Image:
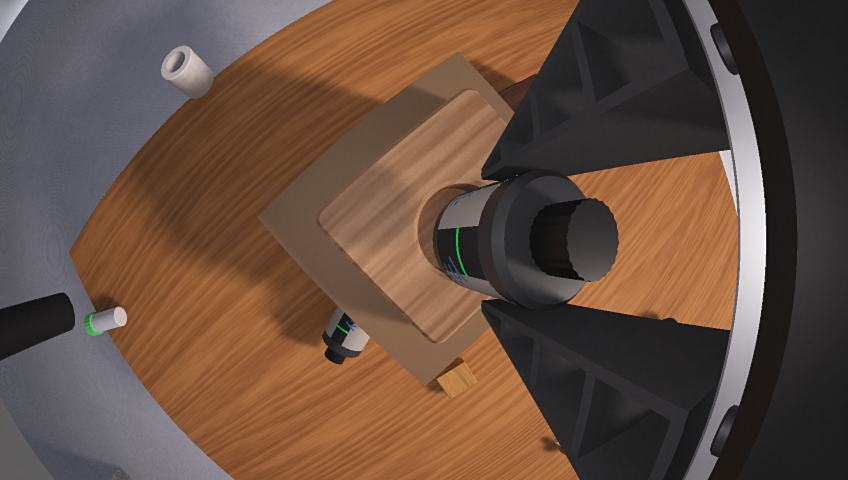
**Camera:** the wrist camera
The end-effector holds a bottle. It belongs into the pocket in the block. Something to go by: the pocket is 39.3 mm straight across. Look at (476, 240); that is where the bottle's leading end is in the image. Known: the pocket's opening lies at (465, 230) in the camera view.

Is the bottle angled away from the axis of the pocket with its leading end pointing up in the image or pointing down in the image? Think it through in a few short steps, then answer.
Leading end at (476, 240)
50 mm back along its center line: (582, 240)
If it were straight, that would be at (560, 252)
The difference has a component of 14.4 px up in the image
At about 4.85 px/mm, that's 14.4 / 4.85 = 3.0 mm
Its tail end leans asin(3.0 / 50) = 3° that way, so its leading end points down in the image
Answer: Down
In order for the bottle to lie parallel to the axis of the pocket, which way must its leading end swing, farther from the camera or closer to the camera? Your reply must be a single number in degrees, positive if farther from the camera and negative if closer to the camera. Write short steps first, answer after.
If it were straight, the bottle would be seen about 20° from end-on
It's seen about 27° from end-on
Its tail end leans 27 - 20 = 7° farther from the camera, so its leading end points closer to the camera
Answer: 7
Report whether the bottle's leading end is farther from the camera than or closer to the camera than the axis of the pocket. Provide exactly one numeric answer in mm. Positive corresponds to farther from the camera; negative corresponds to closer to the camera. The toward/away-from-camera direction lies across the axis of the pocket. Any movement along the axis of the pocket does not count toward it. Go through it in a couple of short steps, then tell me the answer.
Leading end at (476, 240), pocket at (465, 230)
Gap along the axis ≈ 17.8 mm
Pushed straight in, it lands at (461, 237)
Its miss has a component of 3.1 px closer to the camera
Scale that way ≈ 2.32 px/mm
Offset = 3.1 / 2.32 = 1.3 mm
Answer: -1.3
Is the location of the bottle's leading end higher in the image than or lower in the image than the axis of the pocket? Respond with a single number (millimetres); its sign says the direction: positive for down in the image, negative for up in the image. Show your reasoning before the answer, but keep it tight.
Leading end at (476, 240), pocket at (465, 230)
Gap along the axis ≈ 17.8 mm
Pushed straight in, it lands at (461, 237)
Its miss has a component of 7.9 px down in the image
Scale that way ≈ 2.45 px/mm
Offset = 7.9 / 2.45 = 3.2 mm
Answer: 3.2
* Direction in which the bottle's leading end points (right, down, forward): [-0.30, 0.00, 0.95]
